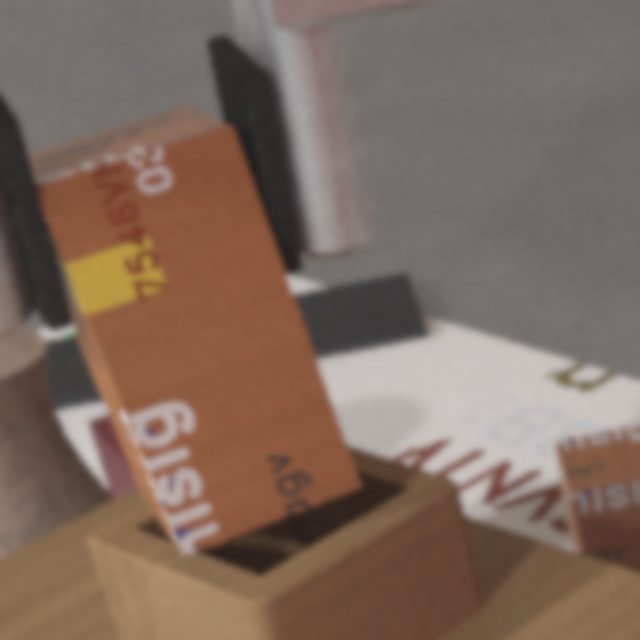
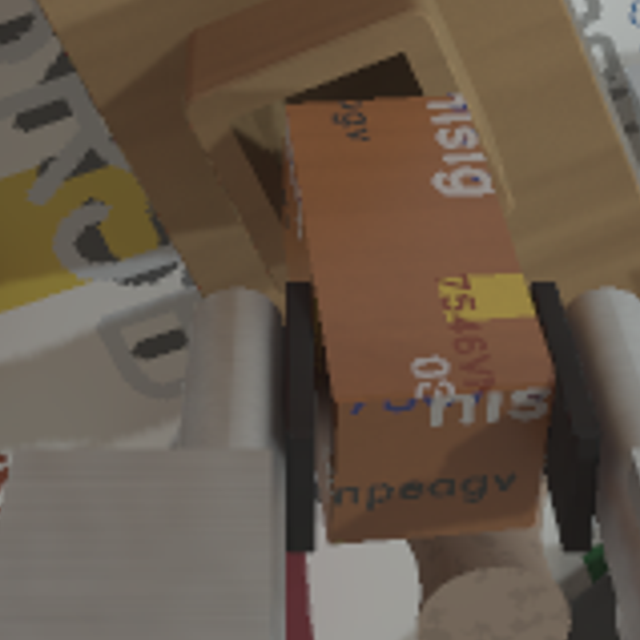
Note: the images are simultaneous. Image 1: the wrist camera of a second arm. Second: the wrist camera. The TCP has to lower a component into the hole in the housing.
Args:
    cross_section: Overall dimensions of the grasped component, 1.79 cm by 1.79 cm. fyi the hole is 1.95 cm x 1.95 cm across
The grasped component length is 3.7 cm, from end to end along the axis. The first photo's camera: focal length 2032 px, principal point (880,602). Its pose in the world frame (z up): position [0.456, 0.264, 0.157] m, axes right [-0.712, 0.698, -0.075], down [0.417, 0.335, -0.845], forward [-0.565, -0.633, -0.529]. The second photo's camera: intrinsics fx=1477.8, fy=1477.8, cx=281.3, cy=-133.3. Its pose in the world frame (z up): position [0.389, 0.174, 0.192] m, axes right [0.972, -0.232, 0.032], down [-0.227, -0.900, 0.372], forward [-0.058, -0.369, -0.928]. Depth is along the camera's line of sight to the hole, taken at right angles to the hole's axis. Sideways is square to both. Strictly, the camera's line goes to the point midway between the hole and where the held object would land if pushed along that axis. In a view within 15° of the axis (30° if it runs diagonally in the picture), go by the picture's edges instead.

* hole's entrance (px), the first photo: (273,508)
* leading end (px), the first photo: (253,498)
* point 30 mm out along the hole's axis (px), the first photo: (198,227)
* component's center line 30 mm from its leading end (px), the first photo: (142,211)
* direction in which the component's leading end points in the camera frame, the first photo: [0.21, 0.87, 0.45]
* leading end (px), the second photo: (370,166)
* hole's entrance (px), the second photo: (351,161)
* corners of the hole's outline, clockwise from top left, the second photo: (227,120), (404,51), (472,200), (302,264)
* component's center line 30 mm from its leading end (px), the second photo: (424,403)
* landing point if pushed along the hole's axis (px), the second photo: (368,155)
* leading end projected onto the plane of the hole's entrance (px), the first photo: (257,516)
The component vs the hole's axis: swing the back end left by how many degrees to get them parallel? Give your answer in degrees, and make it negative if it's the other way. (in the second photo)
2.9
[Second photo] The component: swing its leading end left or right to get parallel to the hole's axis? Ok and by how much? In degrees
right, 2.9°
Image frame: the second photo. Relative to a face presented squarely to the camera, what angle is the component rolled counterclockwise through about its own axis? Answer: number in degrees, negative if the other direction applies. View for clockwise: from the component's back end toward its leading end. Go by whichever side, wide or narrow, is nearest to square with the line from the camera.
-12.2
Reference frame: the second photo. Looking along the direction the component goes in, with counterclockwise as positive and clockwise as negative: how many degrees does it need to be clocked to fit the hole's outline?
23.5°
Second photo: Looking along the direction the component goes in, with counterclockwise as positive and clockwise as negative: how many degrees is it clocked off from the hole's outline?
-23.5°
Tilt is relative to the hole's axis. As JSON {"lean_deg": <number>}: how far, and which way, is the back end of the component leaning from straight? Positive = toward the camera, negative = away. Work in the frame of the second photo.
{"lean_deg": -8.6}
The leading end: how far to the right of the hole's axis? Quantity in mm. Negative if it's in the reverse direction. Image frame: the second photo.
1.9
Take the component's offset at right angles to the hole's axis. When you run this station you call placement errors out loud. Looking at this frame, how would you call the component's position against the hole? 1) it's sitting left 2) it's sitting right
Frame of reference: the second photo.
2
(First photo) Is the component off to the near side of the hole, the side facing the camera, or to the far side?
near
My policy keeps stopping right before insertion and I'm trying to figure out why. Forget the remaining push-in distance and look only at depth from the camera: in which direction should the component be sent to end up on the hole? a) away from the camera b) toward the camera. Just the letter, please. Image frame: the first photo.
a
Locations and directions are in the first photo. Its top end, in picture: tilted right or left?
left
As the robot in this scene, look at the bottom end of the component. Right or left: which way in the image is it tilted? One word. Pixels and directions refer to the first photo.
right
